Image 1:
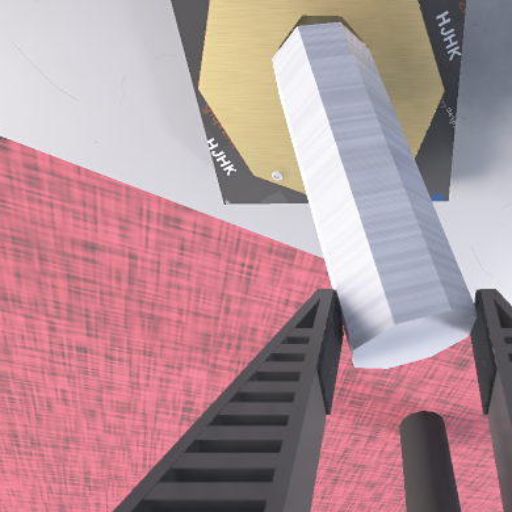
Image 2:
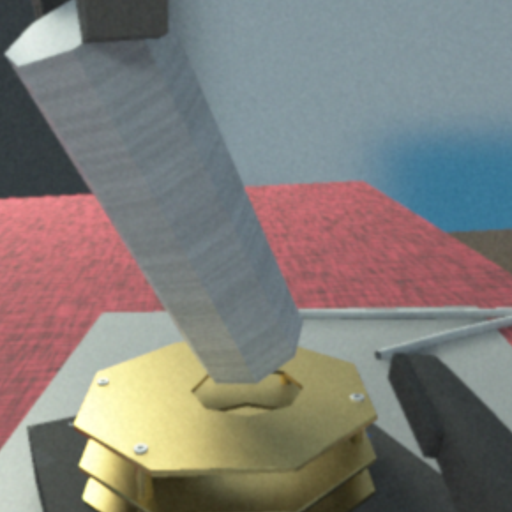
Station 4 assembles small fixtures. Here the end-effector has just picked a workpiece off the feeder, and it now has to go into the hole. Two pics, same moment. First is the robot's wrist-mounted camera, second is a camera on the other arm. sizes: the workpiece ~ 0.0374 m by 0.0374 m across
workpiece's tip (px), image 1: [323, 72]
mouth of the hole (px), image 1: [326, 69]
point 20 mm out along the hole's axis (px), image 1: [323, 77]
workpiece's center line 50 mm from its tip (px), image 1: [355, 166]
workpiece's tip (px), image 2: [249, 341]
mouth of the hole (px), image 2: [246, 388]
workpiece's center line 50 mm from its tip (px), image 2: [193, 236]
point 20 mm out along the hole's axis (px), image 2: [244, 337]
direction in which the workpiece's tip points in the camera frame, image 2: [0.38, 0.67, 0.64]
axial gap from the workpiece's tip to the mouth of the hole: 18.2 mm
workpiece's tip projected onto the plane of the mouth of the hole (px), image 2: [250, 387]
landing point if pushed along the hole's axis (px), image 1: [326, 64]

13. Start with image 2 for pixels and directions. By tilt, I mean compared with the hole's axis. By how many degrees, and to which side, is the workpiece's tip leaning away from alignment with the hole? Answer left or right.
19 degrees, right

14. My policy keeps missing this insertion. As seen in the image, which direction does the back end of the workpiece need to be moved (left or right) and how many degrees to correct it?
Right, 19 degrees

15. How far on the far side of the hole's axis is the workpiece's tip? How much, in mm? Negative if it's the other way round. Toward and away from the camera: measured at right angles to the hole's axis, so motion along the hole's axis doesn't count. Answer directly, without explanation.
0.6

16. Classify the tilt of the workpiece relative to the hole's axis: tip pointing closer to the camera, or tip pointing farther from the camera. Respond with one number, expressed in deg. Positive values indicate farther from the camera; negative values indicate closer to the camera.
25

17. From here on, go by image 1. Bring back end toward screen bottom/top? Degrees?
Toward screen top, 27°

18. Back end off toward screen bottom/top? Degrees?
Toward screen bottom, 27°

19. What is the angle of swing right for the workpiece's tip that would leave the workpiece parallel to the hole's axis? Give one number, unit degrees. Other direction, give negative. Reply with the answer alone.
13
